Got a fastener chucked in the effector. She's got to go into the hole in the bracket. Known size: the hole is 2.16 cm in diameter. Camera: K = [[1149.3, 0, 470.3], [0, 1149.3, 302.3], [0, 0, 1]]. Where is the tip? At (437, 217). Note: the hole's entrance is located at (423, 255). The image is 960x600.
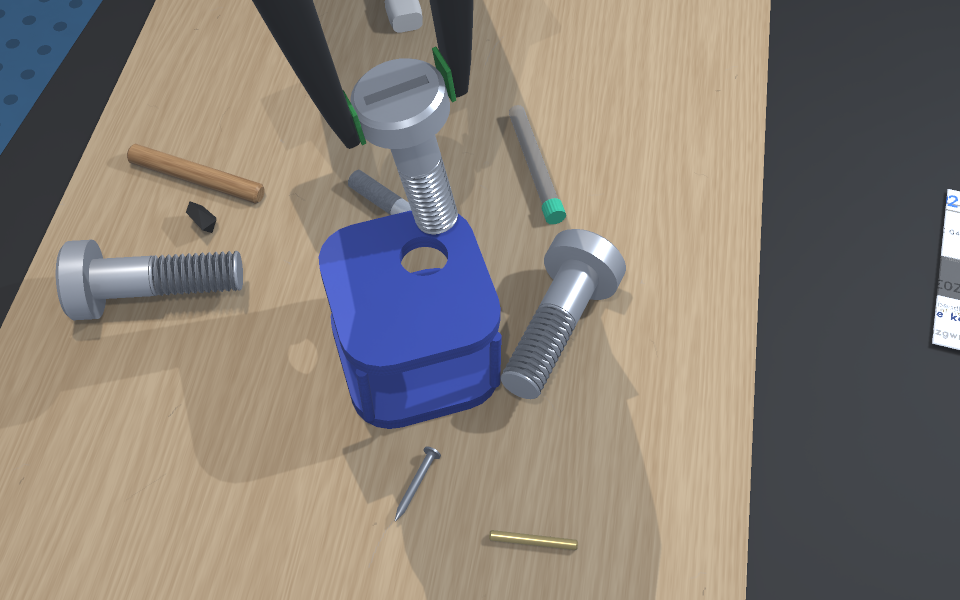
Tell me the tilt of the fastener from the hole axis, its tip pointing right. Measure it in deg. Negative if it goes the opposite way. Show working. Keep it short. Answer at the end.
Tip at (437, 217)
50 mm back along its center line: (413, 144)
If it were straight, that would be at (433, 142)
The difference has a component of 19.6 px left
At about 2.43 px/mm, that's 19.6 / 2.43 = 8.1 mm
Its upper end leans asin(8.1 / 50) = 9° that way, so its tip points right
So: 9

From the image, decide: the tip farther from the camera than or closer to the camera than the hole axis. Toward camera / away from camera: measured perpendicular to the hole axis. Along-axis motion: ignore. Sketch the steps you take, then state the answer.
Tip at (437, 217), hole at (423, 255)
Gap along the axis ≈ 4.6 mm
Pushed straight in, it lands at (437, 224)
Its miss has a component of 30.9 px farther from the camera
Scale that way ≈ 1.79 px/mm
Offset = 30.9 / 1.79 = 17.3 mm
So: Farther
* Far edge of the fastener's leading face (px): (436, 202)
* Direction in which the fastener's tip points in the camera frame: [0.17, 0.55, 0.82]
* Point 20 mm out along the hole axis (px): (421, 228)
